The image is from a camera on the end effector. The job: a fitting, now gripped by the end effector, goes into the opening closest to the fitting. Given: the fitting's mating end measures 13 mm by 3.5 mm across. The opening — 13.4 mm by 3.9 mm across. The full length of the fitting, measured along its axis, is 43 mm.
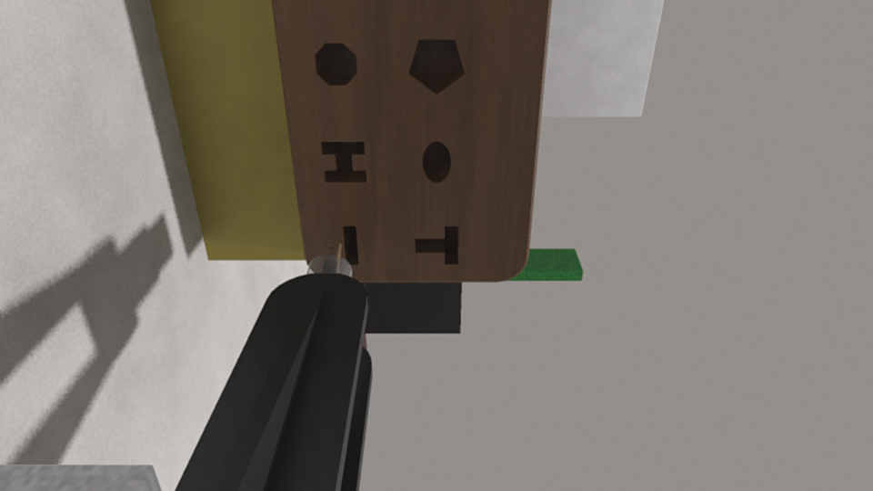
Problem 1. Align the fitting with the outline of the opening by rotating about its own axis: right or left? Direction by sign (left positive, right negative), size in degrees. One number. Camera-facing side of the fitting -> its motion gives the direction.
9
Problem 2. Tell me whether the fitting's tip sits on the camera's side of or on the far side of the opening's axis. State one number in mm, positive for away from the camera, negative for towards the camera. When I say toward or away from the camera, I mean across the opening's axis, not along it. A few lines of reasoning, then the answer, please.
Tip at (333, 260), opening at (350, 245)
Gap along the axis ≈ 7.0 mm
Pushed straight in, it lands at (337, 248)
Its miss has a component of 6.5 px away from the camera
Scale that way ≈ 2.88 px/mm
Offset = 6.5 / 2.88 = 2.3 mm
Answer: 2.3
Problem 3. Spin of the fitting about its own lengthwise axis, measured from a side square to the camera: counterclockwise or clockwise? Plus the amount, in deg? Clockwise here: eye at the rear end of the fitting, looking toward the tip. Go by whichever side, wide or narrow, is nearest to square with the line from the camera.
counterclockwise, 7 deg
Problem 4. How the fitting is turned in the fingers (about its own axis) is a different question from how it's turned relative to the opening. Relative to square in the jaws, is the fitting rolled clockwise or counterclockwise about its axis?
clockwise
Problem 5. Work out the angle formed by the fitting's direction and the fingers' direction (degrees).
2 deg
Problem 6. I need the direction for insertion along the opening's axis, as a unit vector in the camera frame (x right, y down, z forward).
[0.00, -0.49, 0.87]
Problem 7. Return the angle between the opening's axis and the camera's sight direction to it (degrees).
31 deg
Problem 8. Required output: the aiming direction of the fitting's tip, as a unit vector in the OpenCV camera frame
[-0.04, -0.49, 0.87]
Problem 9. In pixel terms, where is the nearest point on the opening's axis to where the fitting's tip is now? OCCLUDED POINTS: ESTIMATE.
(347, 257)
